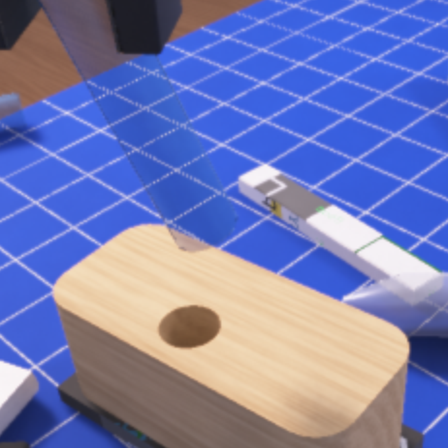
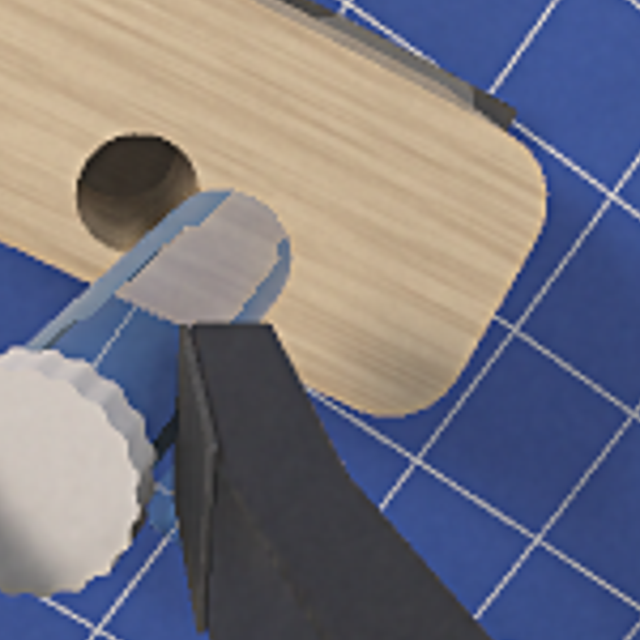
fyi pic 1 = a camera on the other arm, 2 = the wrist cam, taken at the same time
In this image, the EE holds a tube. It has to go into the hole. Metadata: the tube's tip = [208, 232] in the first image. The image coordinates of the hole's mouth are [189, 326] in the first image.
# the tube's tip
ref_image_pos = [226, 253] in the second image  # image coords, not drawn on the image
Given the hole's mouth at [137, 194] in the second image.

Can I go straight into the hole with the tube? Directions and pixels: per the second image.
No. Swing the tube's rear end 20° right, pivoting on its leading end. Move the tube 8.4 mm left. Then slide it straight in.
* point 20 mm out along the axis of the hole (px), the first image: [180, 269]
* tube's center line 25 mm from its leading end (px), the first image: [162, 146]
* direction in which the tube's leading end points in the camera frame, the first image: [0.39, 0.73, 0.56]
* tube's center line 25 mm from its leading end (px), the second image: [175, 310]
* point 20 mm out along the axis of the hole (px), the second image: [149, 230]
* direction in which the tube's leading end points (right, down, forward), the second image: [0.34, -0.29, 0.90]
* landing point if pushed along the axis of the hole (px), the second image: [198, 192]
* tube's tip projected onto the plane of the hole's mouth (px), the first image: [219, 328]

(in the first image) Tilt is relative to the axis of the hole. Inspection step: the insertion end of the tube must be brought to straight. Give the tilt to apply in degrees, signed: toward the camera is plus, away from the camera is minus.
-7°

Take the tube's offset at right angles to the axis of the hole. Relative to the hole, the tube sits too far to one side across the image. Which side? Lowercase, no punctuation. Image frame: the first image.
right

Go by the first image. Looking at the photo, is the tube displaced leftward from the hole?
No
